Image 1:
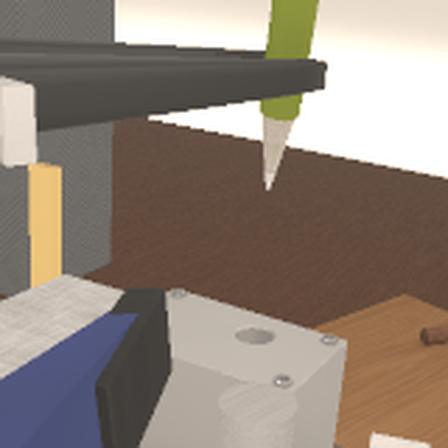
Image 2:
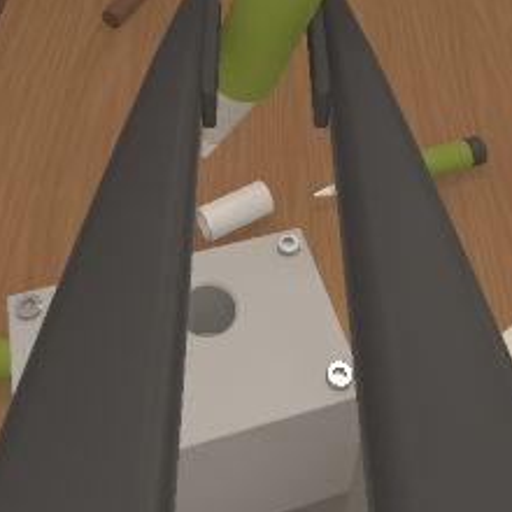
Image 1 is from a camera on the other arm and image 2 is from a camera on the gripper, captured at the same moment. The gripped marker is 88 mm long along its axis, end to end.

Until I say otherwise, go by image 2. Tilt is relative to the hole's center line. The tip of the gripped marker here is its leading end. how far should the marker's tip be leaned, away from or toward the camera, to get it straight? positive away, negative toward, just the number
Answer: -12°
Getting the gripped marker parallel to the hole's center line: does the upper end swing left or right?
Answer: Left
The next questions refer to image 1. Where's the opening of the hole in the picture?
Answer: [254, 334]
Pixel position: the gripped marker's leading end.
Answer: [267, 188]
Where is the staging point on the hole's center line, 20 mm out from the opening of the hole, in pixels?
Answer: [258, 287]
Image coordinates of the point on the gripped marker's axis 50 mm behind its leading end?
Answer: [286, 59]
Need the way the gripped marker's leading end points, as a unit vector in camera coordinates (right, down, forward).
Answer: [-0.18, 0.78, 0.60]
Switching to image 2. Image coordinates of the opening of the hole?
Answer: [207, 308]
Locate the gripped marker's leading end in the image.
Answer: [204, 154]
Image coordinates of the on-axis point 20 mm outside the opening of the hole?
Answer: [206, 261]
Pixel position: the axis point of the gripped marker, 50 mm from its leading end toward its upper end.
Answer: [270, 12]
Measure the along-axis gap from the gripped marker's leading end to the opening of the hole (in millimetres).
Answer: 58.7 mm
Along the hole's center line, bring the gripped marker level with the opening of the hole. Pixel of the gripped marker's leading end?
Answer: [207, 308]
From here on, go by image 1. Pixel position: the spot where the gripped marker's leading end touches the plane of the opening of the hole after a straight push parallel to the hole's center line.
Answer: [254, 334]
